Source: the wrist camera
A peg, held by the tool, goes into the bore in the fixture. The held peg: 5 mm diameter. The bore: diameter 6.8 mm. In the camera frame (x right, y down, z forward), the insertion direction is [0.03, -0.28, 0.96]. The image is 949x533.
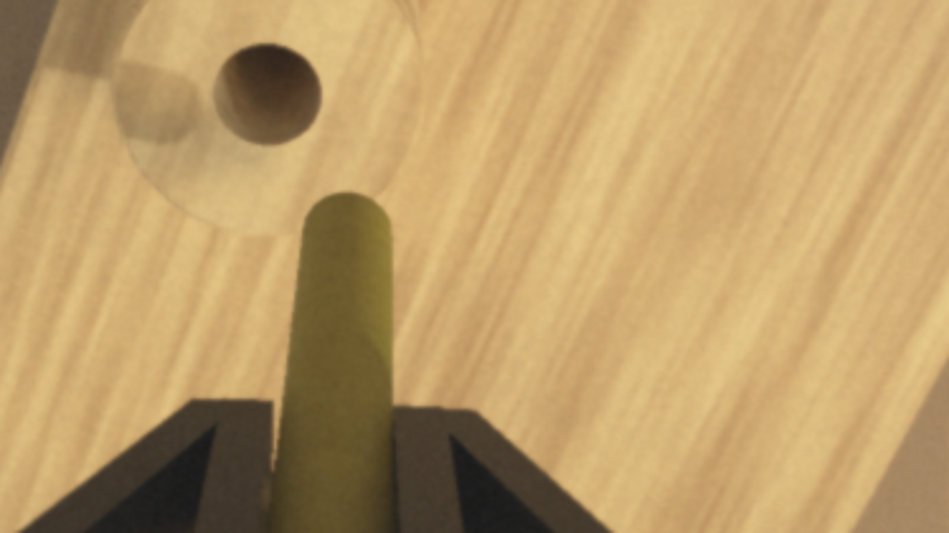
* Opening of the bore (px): [267, 94]
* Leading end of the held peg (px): [347, 233]
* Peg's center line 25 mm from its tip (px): [331, 505]
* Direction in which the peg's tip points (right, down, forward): [0.05, -0.28, 0.96]
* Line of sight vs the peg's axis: 25°
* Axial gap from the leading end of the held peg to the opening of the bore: 12.6 mm
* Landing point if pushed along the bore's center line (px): [349, 145]
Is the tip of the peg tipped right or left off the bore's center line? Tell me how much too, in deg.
Right, 1°
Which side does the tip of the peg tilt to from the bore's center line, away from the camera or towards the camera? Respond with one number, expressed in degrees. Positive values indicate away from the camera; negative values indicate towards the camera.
0
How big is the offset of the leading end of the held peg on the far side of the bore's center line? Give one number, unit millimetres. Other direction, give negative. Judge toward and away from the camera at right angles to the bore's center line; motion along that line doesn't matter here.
2.9
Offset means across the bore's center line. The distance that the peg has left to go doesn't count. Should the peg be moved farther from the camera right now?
No
